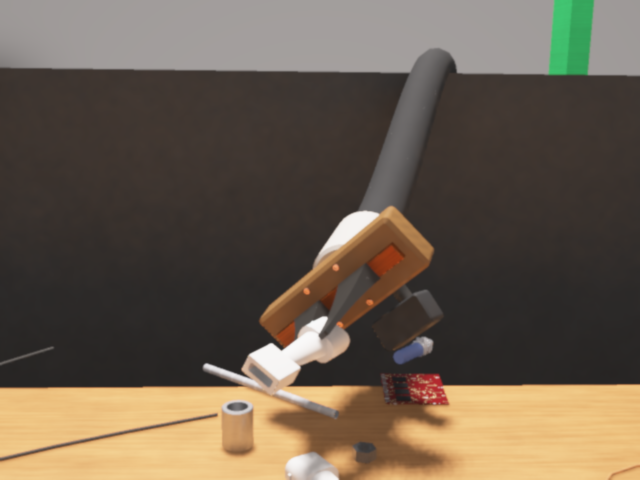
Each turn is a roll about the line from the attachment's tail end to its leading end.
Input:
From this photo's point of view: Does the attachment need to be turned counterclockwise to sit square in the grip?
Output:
No
